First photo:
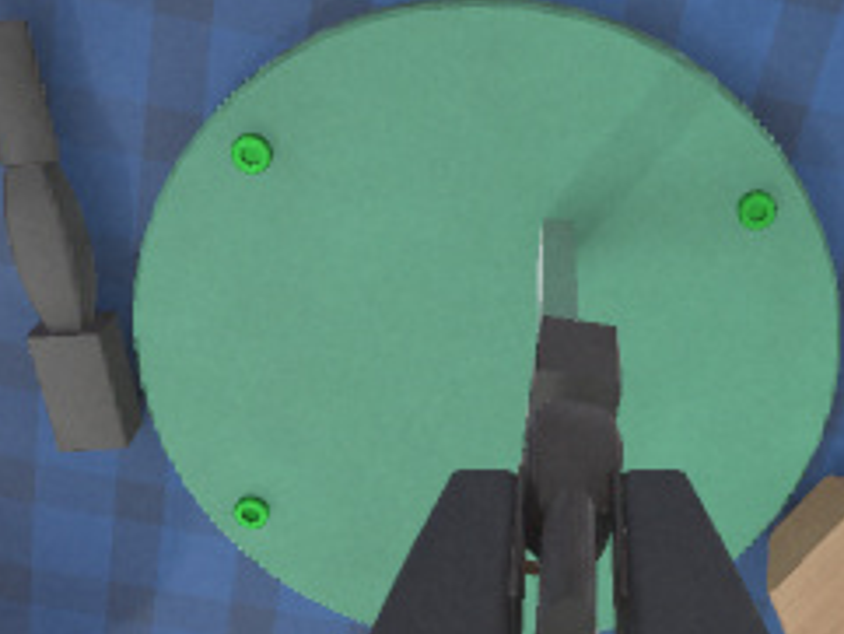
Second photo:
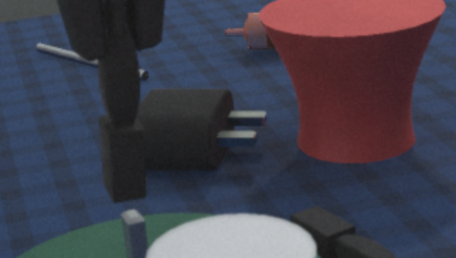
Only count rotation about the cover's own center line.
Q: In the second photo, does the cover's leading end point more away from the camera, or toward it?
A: away

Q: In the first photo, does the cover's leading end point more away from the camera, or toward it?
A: away

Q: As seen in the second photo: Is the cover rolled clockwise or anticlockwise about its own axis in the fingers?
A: clockwise

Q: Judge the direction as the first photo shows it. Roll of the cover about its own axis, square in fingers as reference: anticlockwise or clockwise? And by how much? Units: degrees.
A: clockwise, 9°

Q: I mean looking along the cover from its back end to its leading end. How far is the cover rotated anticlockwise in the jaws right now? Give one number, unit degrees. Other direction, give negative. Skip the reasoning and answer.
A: -9

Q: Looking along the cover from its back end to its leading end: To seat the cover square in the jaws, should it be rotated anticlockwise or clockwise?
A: anticlockwise
